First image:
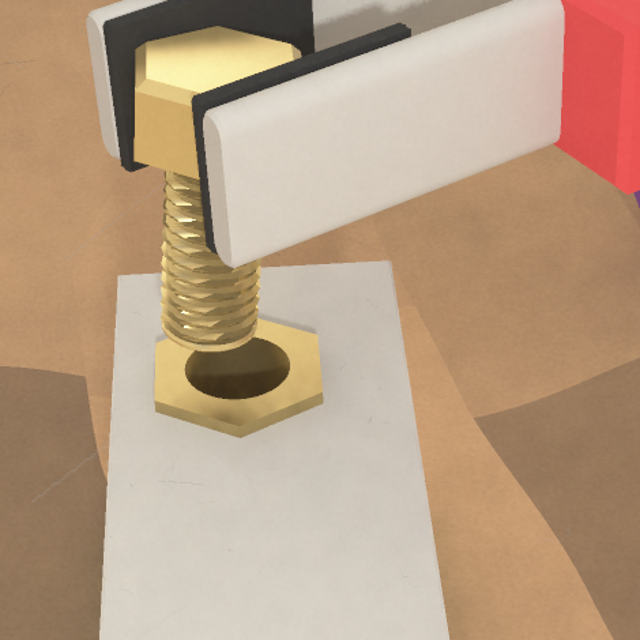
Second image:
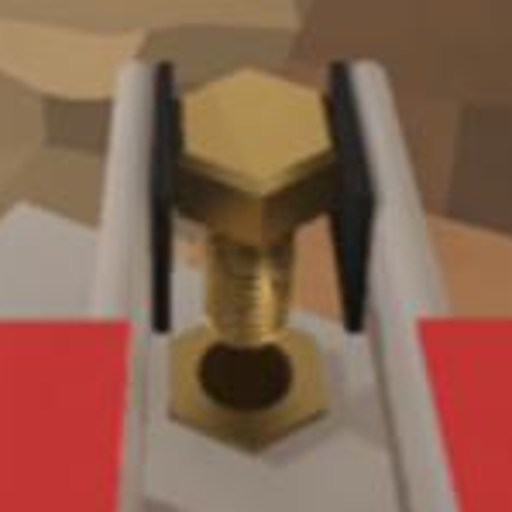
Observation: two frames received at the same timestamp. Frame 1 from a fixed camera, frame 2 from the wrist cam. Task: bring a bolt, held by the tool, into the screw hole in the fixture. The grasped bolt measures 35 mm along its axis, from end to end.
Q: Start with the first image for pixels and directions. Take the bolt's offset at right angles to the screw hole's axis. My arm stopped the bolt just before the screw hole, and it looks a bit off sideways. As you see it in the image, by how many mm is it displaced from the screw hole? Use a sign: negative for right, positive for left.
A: +3.2 mm

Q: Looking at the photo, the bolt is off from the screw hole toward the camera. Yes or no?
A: Yes

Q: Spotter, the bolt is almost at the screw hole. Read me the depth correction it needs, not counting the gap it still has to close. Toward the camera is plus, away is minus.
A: -1.4 mm

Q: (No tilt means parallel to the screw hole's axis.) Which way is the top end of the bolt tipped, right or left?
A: It's tipped right.

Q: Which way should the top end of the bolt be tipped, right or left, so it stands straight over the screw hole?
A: It should be tipped left.

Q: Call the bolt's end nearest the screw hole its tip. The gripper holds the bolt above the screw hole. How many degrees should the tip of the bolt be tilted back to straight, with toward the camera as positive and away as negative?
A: -3°
